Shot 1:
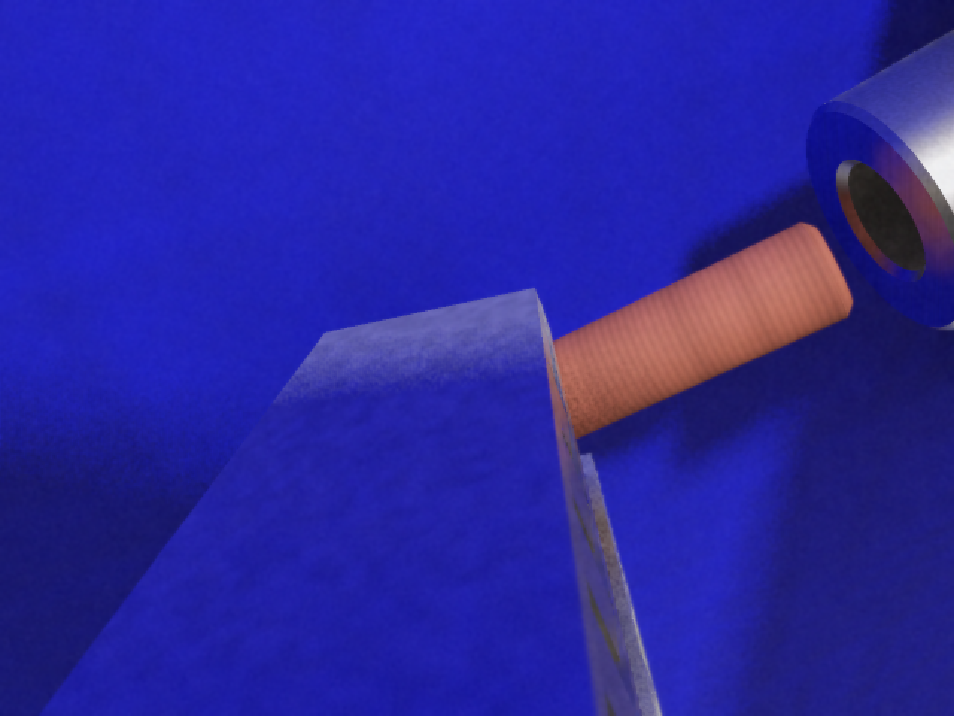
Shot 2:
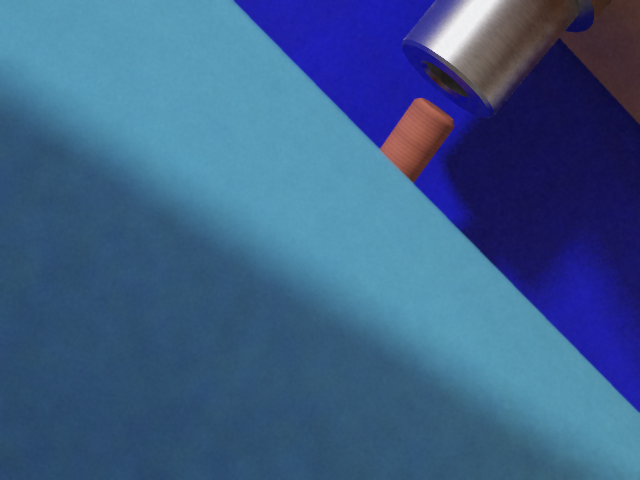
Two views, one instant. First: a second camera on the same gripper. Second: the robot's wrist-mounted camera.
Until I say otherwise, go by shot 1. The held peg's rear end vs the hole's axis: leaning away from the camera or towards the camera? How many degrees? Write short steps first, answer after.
If it were straight, the held peg would be seen about 70° from end-on
It's seen about 86° from end-on
Its rear end leans 86 - 70 = 16° away from the camera, so its tip points towards the camera
So: Away, 16 degrees
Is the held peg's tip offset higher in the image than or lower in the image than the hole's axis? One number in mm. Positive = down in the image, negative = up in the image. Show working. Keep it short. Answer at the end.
Tip at (833, 265), hole at (878, 221)
Gap along the axis ≈ 3.0 mm
Pushed straight in, it lands at (879, 238)
Its miss has a component of 15.2 px down in the image
Scale that way ≈ 17.92 px/mm
Offset = 15.2 / 17.92 = 0.8 mm
So: 0.8
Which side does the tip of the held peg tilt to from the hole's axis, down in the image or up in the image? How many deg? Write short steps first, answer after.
Tip at (833, 265)
10 mm back along its center line: (671, 340)
If it were straight, that would be at (680, 353)
The difference has a component of 15.9 px up in the image
At about 17.37 px/mm, that's 15.9 / 17.37 = 0.9 mm
Its rear end leans asin(0.9 / 10) = 5° that way, so its tip points down in the image
So: Down, 5 degrees
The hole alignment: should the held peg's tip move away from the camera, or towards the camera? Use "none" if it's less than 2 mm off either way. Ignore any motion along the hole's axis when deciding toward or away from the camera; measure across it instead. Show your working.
Shot 1: tip at (833, 265), hole at (878, 221)
Shot 2: tip at (437, 109), hole at (445, 81)
Let g be the gap along the axis, d the offset away from shot 1's camera, and s the offset downward in shot 1
s ≈ 0.8 mm
In shot 1 it looks 3.2 mm out along the axis: 0.92 g + 0.38 d = 3.2
In shot 2 it looks 1.4 mm across the axis (right is positive): 0.58 d + 0.81 s = 1.4
Solving: g = 2.9 mm, d = 1.3 mm
So: none
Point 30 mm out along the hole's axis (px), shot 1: (410, 491)
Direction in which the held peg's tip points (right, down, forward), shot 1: [0.87, -0.42, -0.26]
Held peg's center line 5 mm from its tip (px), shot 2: (413, 142)
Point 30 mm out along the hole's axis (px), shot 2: (288, 270)
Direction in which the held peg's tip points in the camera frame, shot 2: [0.54, -0.77, -0.34]
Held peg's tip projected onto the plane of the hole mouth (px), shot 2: (453, 89)
